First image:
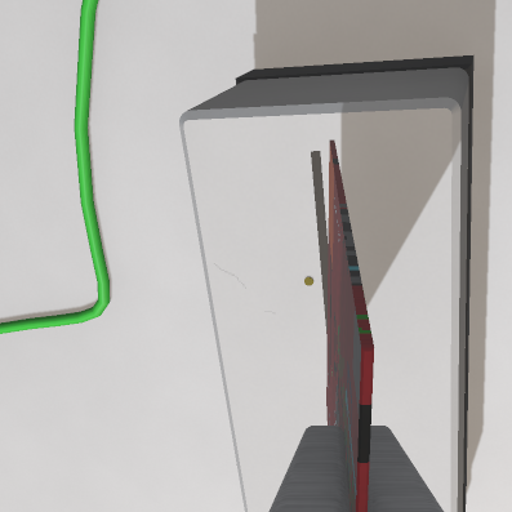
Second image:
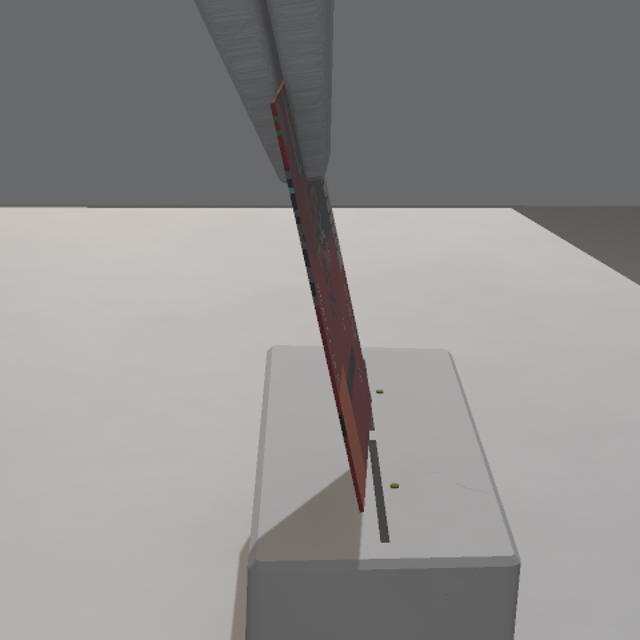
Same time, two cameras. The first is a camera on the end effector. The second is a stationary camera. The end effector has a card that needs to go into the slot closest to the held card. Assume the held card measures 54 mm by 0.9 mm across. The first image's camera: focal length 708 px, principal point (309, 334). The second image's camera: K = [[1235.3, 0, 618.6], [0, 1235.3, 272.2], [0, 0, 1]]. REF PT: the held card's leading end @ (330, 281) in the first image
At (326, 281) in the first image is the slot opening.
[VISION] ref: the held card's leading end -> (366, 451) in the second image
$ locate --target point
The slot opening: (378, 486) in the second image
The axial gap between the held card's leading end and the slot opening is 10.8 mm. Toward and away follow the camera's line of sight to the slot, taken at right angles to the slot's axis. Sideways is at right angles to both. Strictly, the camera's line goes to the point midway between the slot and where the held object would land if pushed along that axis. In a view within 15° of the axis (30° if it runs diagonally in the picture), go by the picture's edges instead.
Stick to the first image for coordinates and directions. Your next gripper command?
Swing the card's tail end 10° left and 9° to the far side, pivoting on its tip. Roll it 5° counterclockwise, as seen from its tail end. Move the card 0.7 mm left and 5.8 mm to the far side. Then guide it straight in.

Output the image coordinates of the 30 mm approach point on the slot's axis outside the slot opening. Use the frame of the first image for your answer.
(290, 349)

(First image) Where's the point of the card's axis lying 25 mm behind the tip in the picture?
(334, 334)

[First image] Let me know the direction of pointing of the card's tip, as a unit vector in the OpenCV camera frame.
[0.00, -0.42, 0.91]

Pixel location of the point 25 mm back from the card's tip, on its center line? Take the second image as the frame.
(345, 351)

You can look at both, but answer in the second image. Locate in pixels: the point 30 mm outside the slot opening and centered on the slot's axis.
(385, 364)

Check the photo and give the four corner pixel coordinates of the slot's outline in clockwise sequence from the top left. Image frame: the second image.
(368, 440), (376, 440), (389, 541), (380, 541)

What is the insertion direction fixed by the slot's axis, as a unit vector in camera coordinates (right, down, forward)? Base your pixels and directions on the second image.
[-0.10, 0.96, 0.25]

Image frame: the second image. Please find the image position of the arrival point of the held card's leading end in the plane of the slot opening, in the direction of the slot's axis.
(363, 495)

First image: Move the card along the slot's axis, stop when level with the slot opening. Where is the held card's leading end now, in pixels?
(340, 260)

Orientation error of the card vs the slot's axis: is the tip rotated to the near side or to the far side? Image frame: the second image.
Far side

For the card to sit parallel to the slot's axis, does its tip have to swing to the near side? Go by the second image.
Yes
